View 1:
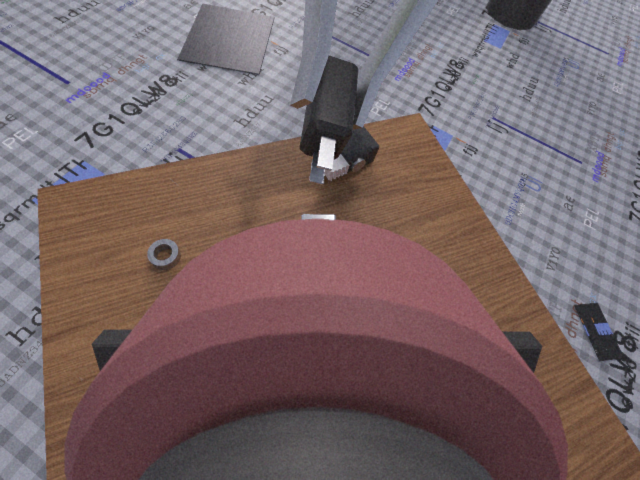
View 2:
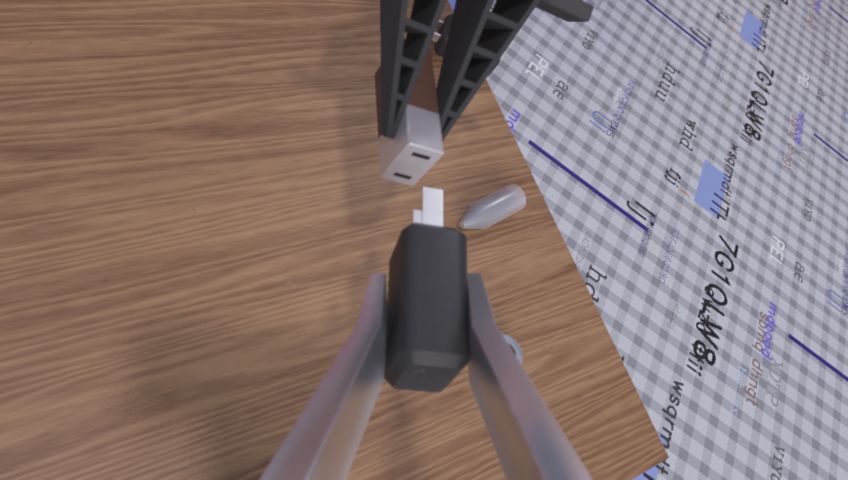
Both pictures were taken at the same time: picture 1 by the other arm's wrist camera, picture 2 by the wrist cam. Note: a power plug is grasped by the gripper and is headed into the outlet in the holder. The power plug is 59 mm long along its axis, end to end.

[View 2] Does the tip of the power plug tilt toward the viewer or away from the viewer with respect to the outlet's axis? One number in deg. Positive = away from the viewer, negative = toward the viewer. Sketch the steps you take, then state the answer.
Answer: Tip at [427, 200]
50 mm back along its center line: [425, 349]
If it were straight, that would be at [442, 352]
The difference has a component of 3.6 px toward the viewer
At about 1.16 px/mm, that's 3.6 / 1.16 = 3.1 mm
Its tail end leans asin(3.1 / 50) = 4° that way, so its tip points away from the viewer
Answer: 4

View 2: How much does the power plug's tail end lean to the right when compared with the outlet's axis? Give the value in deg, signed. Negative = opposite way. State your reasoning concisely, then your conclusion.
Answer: Tip at [427, 200]
50 mm back along its center line: [425, 349]
If it were straight, that would be at [442, 352]
The difference has a component of 16.7 px to the left
At about 3.62 px/mm, that's 16.7 / 3.62 = 4.6 mm
Its tail end leans asin(4.6 / 50) = 5° that way, so its tip points to the right
Answer: -5

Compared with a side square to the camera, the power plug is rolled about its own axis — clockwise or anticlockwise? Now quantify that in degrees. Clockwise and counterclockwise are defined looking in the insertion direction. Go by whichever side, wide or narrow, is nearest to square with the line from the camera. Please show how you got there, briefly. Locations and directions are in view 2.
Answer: Across its tip, its midline runs from [417, 198] to [436, 201]
Square to the camera, that would run from [417, 200] to [437, 200]
So it's rolled about 14° clockwise
Answer: Clockwise, 14 degrees

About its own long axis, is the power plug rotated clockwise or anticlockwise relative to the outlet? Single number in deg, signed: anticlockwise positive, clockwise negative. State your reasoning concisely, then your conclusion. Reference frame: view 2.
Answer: Across its tip, its midline runs from [417, 198] to [436, 201]
Matched to the outlet, that would run from [418, 197] to [435, 203]
So it's rolled about 16° anticlockwise
Answer: 16

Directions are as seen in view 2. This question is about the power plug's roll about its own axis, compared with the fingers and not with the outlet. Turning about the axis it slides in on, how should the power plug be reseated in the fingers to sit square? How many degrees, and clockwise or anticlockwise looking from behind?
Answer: 14 degrees anticlockwise

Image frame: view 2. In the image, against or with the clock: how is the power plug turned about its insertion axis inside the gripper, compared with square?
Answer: with the clock

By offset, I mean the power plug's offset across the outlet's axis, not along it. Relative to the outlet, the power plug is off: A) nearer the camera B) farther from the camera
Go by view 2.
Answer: A

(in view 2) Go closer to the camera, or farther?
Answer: Farther.

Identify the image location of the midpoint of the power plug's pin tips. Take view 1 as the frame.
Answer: [320, 176]

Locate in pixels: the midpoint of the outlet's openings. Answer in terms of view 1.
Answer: [318, 224]

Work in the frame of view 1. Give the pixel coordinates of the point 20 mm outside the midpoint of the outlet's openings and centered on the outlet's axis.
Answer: [318, 184]

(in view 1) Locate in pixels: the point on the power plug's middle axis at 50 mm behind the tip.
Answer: [331, 88]

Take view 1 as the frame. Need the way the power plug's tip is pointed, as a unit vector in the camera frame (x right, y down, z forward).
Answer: [-0.12, 0.91, -0.40]

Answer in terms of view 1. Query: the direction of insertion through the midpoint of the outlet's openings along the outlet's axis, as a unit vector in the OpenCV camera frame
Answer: [0.00, 0.92, -0.40]

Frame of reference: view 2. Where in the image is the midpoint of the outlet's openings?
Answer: [411, 166]

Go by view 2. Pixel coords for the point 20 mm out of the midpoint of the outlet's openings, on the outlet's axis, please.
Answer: [415, 216]

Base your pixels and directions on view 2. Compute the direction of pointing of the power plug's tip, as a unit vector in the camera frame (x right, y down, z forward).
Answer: [0.01, -0.85, 0.53]

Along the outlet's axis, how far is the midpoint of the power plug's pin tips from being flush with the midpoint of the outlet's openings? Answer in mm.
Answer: 18.9 mm

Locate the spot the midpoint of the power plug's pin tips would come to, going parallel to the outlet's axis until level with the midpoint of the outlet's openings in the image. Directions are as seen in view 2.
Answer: [422, 152]

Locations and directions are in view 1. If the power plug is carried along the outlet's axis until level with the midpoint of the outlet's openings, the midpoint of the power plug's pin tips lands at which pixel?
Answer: [319, 216]

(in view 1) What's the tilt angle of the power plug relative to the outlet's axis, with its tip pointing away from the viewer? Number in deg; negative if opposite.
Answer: 0
